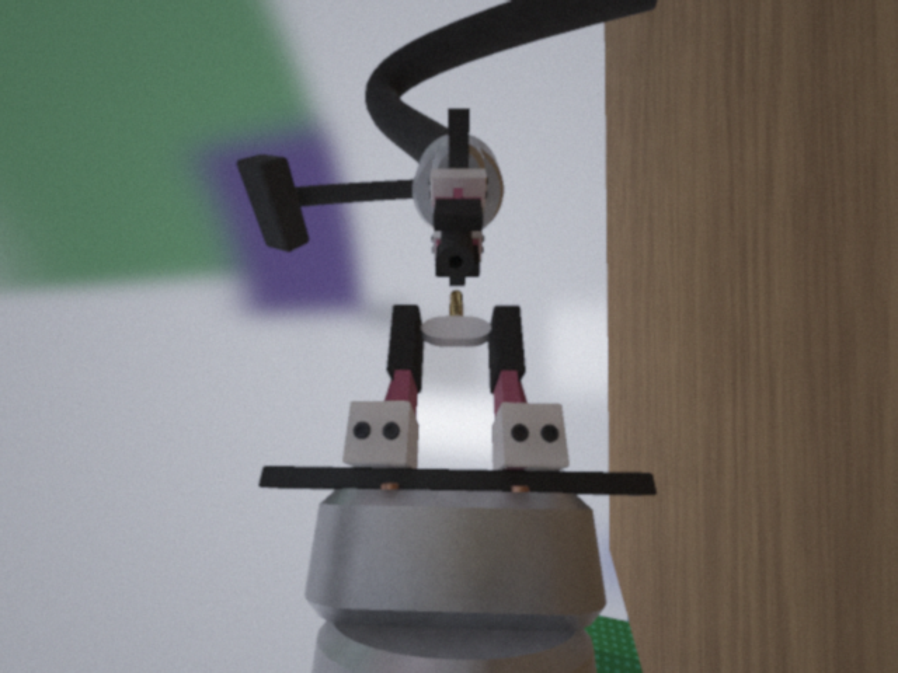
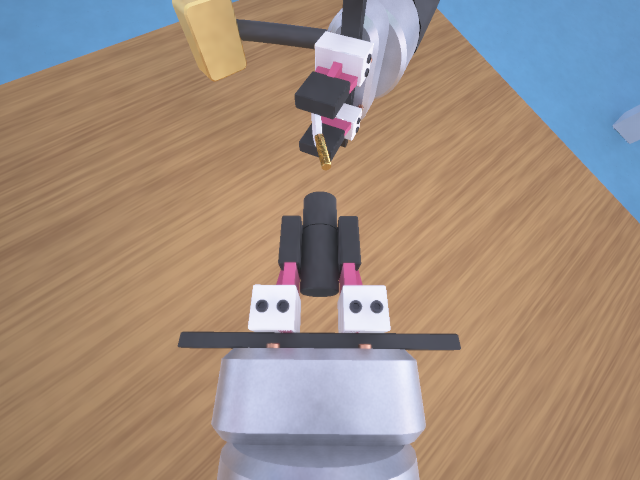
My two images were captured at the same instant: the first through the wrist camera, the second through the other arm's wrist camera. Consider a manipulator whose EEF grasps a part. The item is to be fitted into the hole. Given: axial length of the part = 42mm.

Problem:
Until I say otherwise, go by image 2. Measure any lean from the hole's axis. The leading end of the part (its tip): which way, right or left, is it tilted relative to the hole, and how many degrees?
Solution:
Right, 11°

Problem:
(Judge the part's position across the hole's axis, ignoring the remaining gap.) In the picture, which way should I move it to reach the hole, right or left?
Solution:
left
